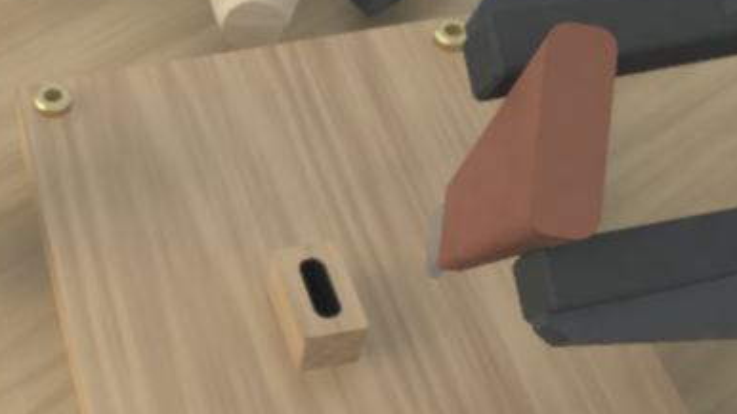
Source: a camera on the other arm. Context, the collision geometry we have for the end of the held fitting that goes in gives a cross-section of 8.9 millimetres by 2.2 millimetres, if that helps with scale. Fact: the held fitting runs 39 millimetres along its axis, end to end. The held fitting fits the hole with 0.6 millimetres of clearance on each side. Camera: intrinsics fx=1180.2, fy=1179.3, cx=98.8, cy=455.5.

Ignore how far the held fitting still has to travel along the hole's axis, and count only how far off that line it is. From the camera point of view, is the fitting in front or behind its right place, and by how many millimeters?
In front, 1.9 mm

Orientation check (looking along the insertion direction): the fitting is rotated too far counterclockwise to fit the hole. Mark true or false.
False

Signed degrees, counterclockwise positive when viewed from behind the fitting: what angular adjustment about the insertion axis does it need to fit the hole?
+18.6

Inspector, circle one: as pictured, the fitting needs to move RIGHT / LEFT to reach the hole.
Left

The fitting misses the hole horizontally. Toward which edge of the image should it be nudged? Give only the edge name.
left

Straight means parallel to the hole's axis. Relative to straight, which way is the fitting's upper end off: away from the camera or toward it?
Its upper end is off toward the camera.

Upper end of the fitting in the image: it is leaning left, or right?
right

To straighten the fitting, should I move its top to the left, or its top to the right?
Top to the left

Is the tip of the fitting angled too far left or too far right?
Too far left

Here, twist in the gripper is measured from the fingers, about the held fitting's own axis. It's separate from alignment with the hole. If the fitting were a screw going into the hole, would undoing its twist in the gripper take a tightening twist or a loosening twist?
It would take a loosening twist of 18.6 degrees.

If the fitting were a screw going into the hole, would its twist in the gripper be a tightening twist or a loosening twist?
It would be a tightening twist of 18.6 degrees.
